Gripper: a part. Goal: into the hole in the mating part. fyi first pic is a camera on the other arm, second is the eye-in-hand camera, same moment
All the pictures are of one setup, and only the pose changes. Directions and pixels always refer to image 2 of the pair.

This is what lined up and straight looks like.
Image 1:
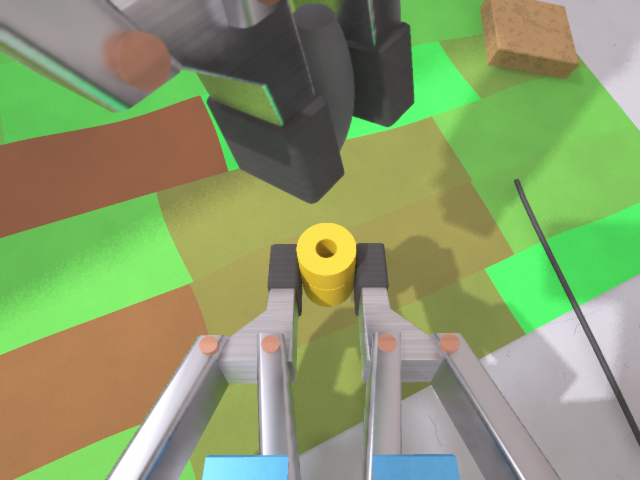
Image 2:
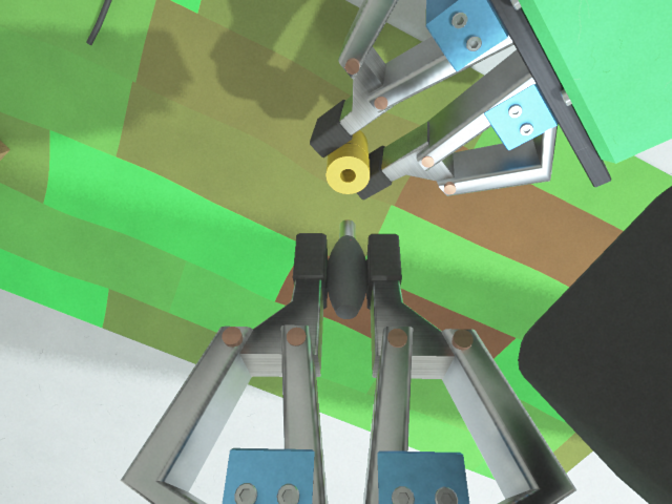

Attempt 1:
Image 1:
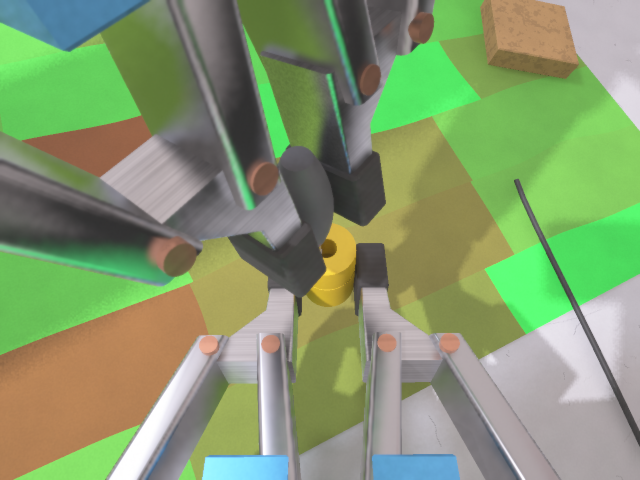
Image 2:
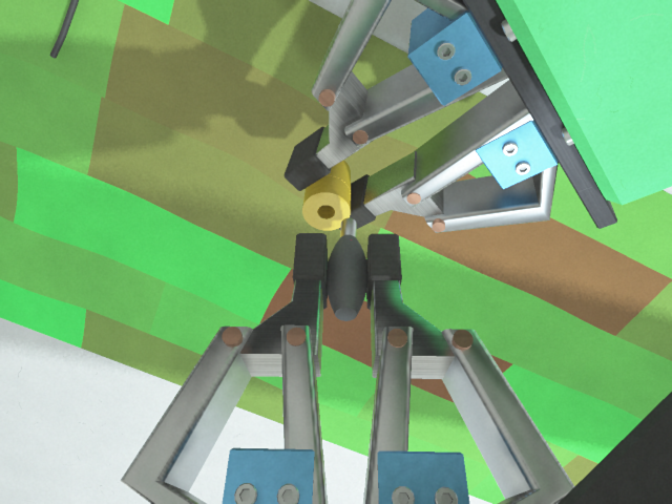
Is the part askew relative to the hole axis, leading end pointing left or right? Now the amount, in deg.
0 deg

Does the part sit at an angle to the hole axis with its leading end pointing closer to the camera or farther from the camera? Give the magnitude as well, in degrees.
1 deg closer
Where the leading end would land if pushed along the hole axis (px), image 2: [349, 207]
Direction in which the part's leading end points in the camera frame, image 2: [0.04, -0.70, 0.72]

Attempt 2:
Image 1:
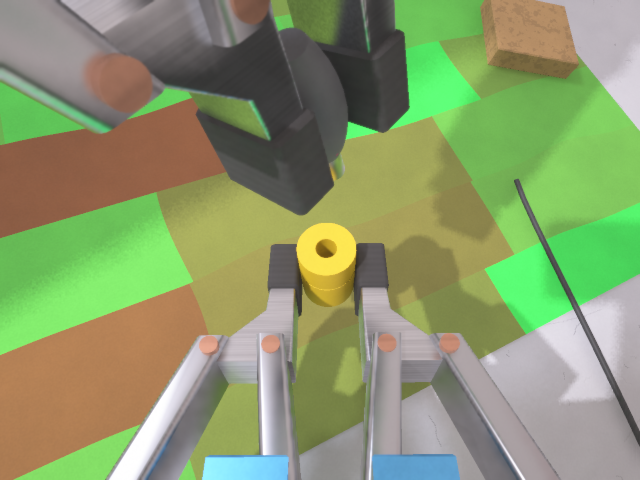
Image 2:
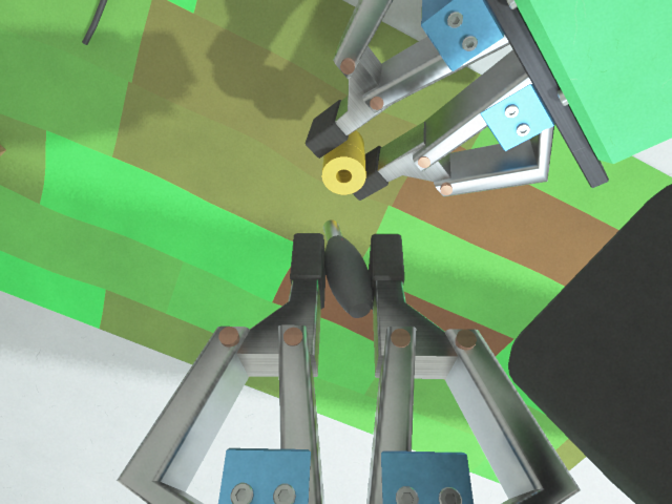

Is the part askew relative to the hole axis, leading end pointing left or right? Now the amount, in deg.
14 deg left
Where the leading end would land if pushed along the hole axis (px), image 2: [333, 177]
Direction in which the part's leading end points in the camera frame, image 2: [-0.22, -0.65, 0.73]

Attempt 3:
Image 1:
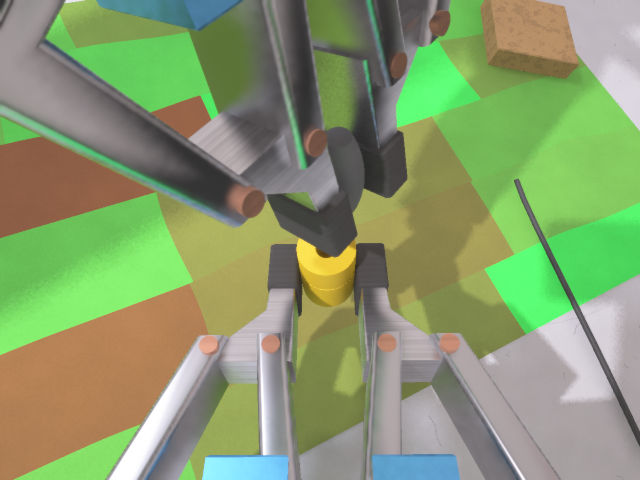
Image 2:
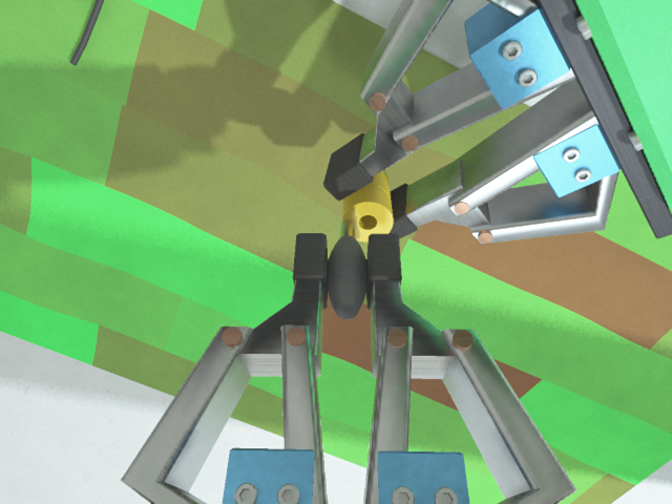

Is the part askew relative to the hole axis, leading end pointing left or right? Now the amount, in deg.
0 deg

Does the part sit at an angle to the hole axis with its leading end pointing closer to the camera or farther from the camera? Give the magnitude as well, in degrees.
0 deg
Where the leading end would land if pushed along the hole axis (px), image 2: [347, 224]
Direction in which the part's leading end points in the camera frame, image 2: [0.03, -0.66, 0.75]

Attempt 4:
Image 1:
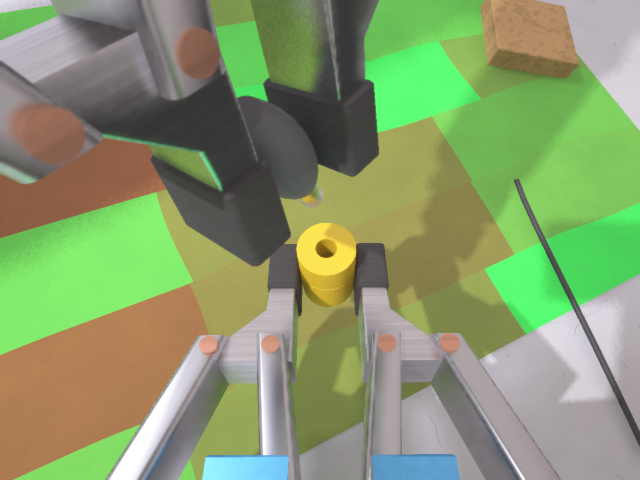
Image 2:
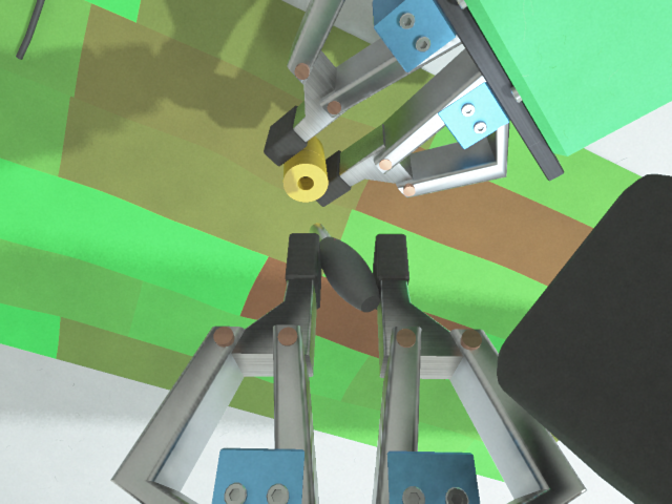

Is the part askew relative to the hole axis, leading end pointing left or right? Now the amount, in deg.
20 deg left

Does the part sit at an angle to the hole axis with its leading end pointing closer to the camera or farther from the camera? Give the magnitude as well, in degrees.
1 deg farther
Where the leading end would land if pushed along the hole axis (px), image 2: [312, 185]
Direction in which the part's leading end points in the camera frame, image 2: [-0.42, -0.57, 0.70]
